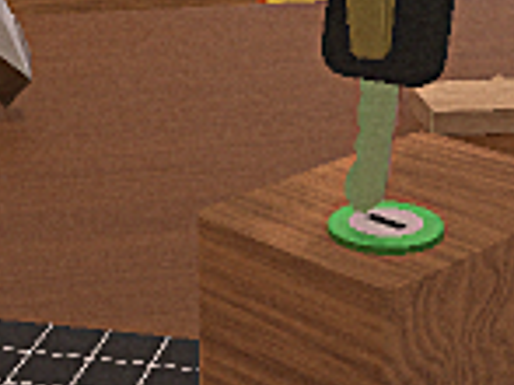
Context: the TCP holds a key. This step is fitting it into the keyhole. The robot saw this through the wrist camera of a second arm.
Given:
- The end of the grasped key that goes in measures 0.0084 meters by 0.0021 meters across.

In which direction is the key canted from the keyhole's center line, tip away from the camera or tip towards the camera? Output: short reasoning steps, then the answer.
If it were straight, the key would be seen about 68° from end-on
It's seen about 78° from end-on
Its top leans 78 - 68 = 10° away from the camera, so its tip points towards the camera
=> Towards

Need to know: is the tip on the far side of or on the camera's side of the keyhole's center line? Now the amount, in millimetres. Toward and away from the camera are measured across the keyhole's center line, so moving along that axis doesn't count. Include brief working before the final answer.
Tip at (361,211), keyhole at (385,221)
Gap along the axis ≈ 2.4 mm
Pushed straight in, it lands at (361,222)
Its miss has a component of 1.8 px towards the camera
Scale that way ≈ 1.98 px/mm
Offset = 1.8 / 1.98 = 0.9 mm
=> 0.9 mm to the camera's side

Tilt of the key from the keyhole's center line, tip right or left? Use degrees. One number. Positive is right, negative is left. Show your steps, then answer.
Tip at (361,211)
20 mm back along its center line: (375,108)
If it were straight, that would be at (363,111)
The difference has a component of 12.0 px right
At about 5.31 px/mm, that's 12.0 / 5.31 = 2.3 mm
Its top leans asin(2.3 / 20) = 7° that way, so its tip points left
=> -7

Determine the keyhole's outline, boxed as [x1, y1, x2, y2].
[363, 213, 408, 230]

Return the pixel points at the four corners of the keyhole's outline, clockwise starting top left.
(363,217), (372,213), (408,226), (399,230)

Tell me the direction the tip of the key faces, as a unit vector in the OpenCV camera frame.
[-0.13, 0.99, 0.11]

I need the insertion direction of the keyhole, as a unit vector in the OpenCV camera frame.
[0.00, 0.96, 0.27]

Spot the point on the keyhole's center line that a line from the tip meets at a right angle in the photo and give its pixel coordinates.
(386,210)
